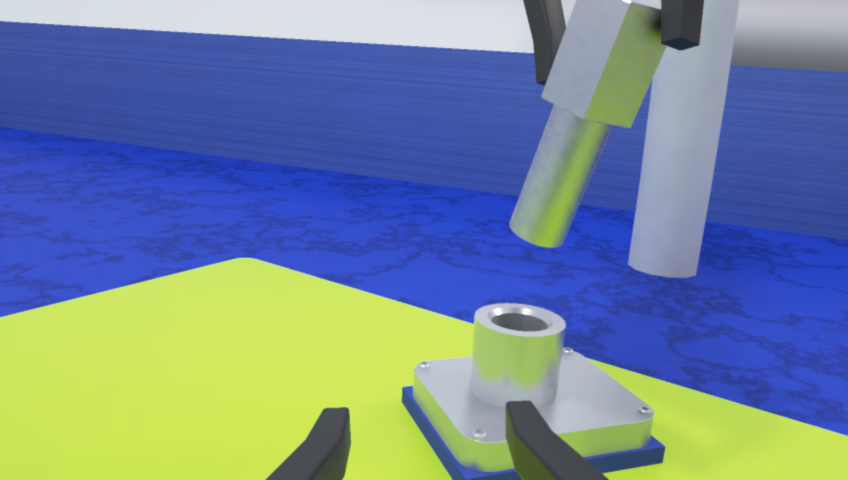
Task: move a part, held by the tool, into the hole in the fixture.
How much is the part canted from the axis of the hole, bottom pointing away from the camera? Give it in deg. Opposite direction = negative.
12

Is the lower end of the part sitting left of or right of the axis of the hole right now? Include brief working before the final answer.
Bottom at [536, 232], hole at [519, 318]
Gap along the axis ≈ 36.0 mm
Pushed straight in, it lands at [526, 323]
Its miss has a component of 6.8 px right
Scale that way ≈ 2.63 px/mm
Offset = 6.8 / 2.63 = 2.6 mm
Final answer: Right

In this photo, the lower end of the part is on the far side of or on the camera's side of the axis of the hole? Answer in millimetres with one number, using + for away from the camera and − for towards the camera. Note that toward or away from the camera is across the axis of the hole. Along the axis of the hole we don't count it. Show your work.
Bottom at [536, 232], hole at [519, 318]
Gap along the axis ≈ 36.0 mm
Pushed straight in, it lands at [526, 323]
Its miss has a component of 3.9 px towards the camera
Scale that way ≈ 0.92 px/mm
Offset = 3.9 / 0.92 = 4.2 mm
Final answer: -4.2

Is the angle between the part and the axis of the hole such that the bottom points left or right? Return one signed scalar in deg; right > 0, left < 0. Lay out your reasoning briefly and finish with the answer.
Bottom at [536, 232]
50 mm back along its center line: [588, 103]
If it were straight, that would be at [552, 92]
The difference has a component of 36.2 px right
At about 3.0 px/mm, that's 36.2 / 3.0 = 12.1 mm
Its tail end leans asin(12.1 / 50) = 14° that way, so its bottom points left
Final answer: -14

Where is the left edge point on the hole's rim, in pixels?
[491, 315]

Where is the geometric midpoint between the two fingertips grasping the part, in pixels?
[610, 65]

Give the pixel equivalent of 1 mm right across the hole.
2.6

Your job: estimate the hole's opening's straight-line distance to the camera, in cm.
26.8 cm
